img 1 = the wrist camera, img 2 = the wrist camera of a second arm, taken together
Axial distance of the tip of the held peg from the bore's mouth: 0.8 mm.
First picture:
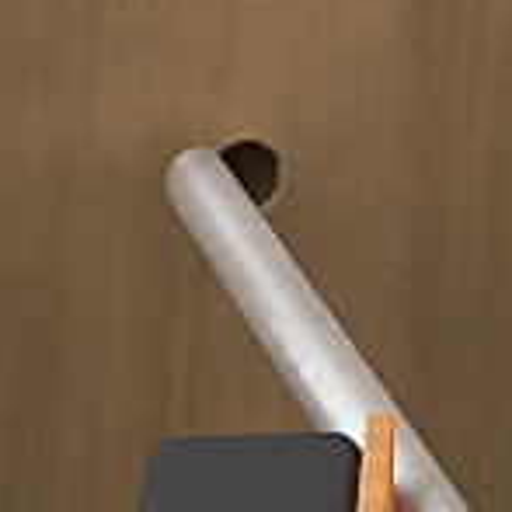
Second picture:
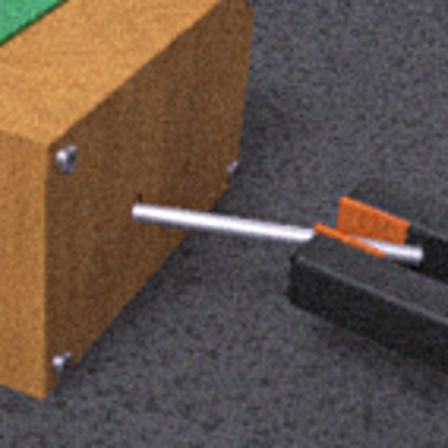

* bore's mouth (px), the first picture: [245, 179]
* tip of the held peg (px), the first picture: [194, 177]
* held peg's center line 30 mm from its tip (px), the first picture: [362, 428]
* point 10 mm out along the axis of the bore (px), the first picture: [248, 254]
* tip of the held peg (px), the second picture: [134, 211]
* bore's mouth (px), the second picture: [138, 205]
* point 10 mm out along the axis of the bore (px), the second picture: [182, 219]
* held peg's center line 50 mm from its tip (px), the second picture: [374, 249]
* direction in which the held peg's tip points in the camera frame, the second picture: [-0.99, -0.15, -0.07]
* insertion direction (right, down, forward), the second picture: [-0.93, -0.31, 0.19]
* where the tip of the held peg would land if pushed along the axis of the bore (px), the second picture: [131, 210]
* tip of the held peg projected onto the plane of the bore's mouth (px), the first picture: [194, 172]

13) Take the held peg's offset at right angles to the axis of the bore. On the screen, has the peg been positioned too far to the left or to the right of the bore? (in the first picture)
It has been positioned too far to the left.

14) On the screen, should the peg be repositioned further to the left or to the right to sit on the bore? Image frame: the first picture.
It should be repositioned further to the right.

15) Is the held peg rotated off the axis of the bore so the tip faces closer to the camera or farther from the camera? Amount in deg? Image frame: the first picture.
closer, 2°

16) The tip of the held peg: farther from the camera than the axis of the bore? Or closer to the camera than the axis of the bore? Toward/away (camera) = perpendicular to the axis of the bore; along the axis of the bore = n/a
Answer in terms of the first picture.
closer

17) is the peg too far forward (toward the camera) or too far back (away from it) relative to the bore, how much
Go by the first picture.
too far forward, 1 mm

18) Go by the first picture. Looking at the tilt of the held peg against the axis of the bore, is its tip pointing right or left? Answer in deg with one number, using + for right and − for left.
-18

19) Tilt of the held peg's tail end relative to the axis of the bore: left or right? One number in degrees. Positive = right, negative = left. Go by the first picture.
+18

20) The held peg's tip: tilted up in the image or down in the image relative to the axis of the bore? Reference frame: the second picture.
down

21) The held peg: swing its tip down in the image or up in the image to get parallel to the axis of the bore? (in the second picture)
up
